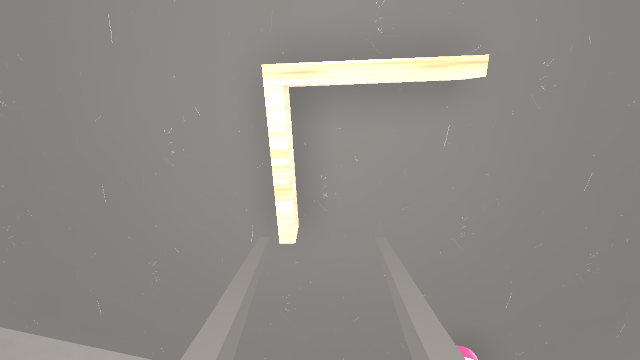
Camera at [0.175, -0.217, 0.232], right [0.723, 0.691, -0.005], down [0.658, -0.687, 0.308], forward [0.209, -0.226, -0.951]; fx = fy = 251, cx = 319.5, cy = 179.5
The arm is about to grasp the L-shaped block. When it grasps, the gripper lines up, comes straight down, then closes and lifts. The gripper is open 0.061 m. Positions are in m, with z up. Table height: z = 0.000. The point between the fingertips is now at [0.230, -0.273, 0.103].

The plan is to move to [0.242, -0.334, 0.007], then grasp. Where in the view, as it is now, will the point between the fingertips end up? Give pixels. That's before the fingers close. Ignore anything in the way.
[288, 234]

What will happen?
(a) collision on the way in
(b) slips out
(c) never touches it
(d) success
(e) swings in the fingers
c

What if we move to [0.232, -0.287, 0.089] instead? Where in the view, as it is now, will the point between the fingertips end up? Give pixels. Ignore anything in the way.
[309, 242]
